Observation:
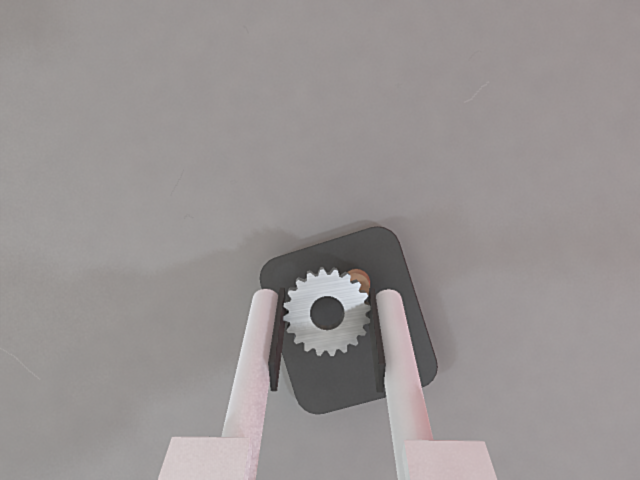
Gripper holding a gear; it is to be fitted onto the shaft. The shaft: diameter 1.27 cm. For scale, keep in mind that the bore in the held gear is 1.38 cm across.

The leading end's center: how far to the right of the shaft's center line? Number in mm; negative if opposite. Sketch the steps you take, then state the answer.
Leading end at (326, 308), shaft at (354, 288)
Gap along the axis ≈ 7.3 mm
Pushed straight on, it lands at (328, 306)
Its miss has a component of 26.8 px left
Scale that way ≈ 2.36 px/mm
Offset = 26.8 / 2.36 = 11.4 mm
Final answer: -11.4
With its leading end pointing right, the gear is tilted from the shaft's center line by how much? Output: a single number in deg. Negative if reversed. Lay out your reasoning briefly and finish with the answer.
Leading end at (326, 308)
10 mm back along its center line: (327, 314)
If it were straight, that would be at (323, 313)
The difference has a component of 3.7 px right
At about 2.57 px/mm, that's 3.7 / 2.57 = 1.4 mm
Its tail end leans asin(1.4 / 10) = 8° that way, so its leading end points left
Final answer: -8
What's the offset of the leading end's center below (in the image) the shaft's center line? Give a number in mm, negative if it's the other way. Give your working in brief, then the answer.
Leading end at (326, 308), shaft at (354, 288)
Gap along the axis ≈ 7.3 mm
Pushed straight on, it lands at (328, 306)
Its miss has a component of 18.4 px toward the bottom of the picture
Scale that way ≈ 2.35 px/mm
Offset = 18.4 / 2.35 = 7.8 mm
Final answer: 7.8
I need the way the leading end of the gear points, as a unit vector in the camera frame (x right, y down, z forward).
[-0.02, -0.08, 1.00]
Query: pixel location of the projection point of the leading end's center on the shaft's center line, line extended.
(354, 290)
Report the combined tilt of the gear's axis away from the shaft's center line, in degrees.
9
